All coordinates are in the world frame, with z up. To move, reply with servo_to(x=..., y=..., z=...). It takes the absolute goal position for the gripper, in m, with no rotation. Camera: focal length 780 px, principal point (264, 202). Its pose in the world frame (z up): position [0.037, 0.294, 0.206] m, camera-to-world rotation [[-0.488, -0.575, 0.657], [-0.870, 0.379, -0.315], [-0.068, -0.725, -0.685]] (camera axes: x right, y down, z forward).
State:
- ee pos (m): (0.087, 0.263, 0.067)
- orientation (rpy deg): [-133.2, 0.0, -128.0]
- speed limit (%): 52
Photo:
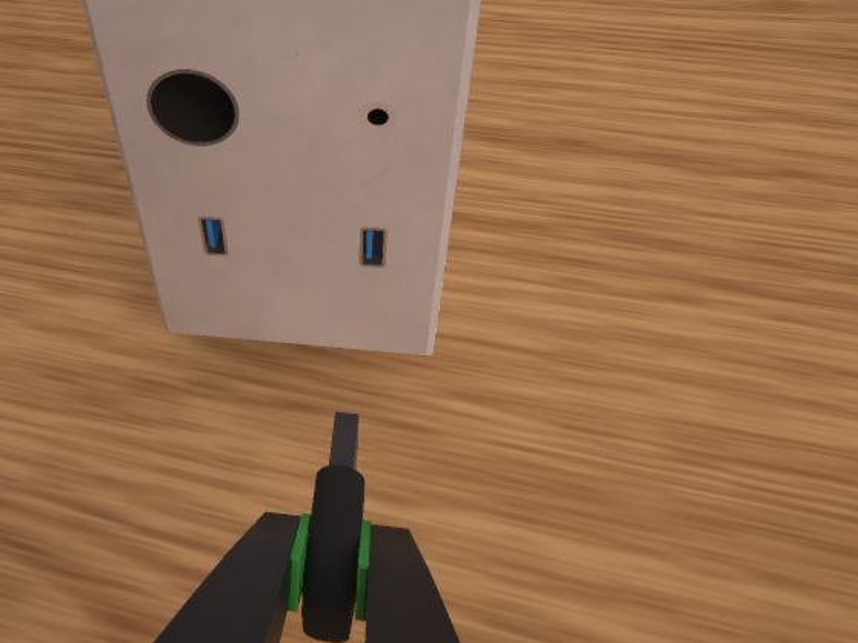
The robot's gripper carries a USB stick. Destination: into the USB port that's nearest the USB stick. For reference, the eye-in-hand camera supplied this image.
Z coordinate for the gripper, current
0.067 m
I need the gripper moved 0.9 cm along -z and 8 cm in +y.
servo_to(x=0.087, y=0.343, z=0.058)
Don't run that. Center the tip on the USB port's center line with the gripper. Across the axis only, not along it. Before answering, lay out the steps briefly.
Now at (0.087, 0.263, 0.067)
Move by (-0.001, -0.002, -0.004)
x: 0.087 - 0.001 = 0.086
y: 0.263 - 0.002 = 0.261
z: 0.067 - 0.004 = 0.063
=> servo_to(x=0.086, y=0.261, z=0.063)
